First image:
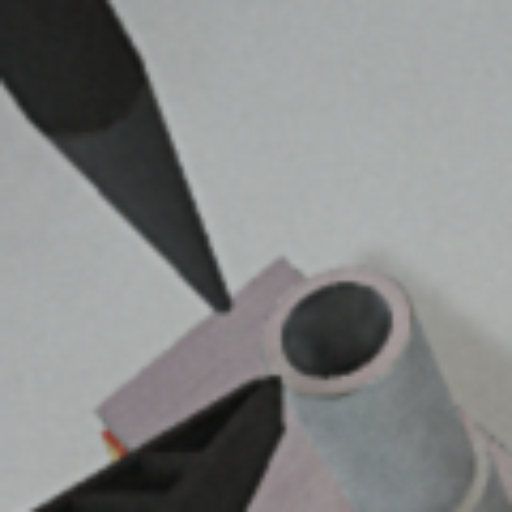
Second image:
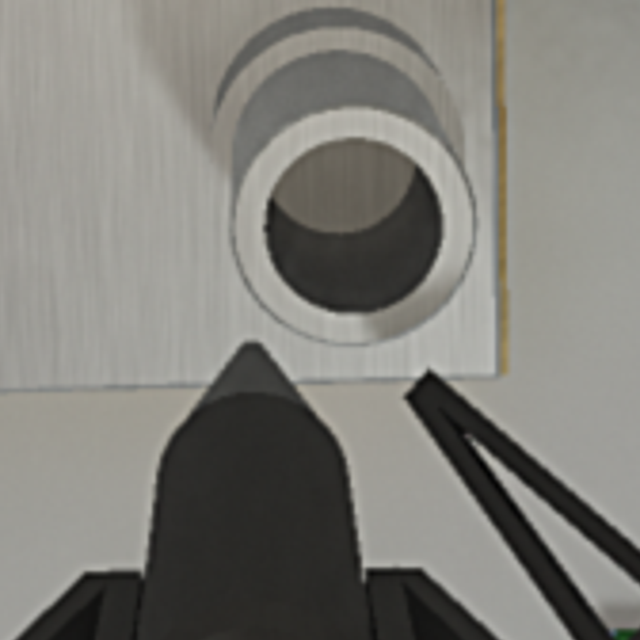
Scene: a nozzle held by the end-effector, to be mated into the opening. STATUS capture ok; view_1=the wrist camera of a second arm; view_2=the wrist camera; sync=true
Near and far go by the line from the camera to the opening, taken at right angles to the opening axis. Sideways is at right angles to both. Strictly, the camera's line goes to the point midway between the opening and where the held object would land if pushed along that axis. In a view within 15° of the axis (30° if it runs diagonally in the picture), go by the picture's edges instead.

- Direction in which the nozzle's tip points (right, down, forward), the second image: [-0.01, -0.21, 0.98]
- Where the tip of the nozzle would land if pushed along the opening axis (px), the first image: (243, 338)
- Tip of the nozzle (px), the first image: (223, 306)
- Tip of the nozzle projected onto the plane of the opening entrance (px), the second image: (251, 335)
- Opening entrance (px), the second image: (353, 226)
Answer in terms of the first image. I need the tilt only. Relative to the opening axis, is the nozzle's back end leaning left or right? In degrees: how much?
0°
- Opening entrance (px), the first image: (336, 329)
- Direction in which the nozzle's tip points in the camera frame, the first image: [0.15, 0.59, 0.80]
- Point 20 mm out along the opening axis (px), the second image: (364, 275)
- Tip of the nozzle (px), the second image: (251, 355)
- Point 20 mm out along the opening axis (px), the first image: (284, 230)
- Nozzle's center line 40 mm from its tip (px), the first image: (74, 71)
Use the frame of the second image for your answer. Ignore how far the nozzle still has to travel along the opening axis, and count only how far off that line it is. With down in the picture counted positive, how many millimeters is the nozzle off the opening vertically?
8.7 mm
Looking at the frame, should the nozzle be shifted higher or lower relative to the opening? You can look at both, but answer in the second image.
Higher
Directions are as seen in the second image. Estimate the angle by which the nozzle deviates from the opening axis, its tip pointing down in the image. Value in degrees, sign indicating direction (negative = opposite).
0
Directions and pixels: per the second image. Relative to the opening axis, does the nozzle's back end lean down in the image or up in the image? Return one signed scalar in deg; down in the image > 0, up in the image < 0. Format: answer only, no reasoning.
0
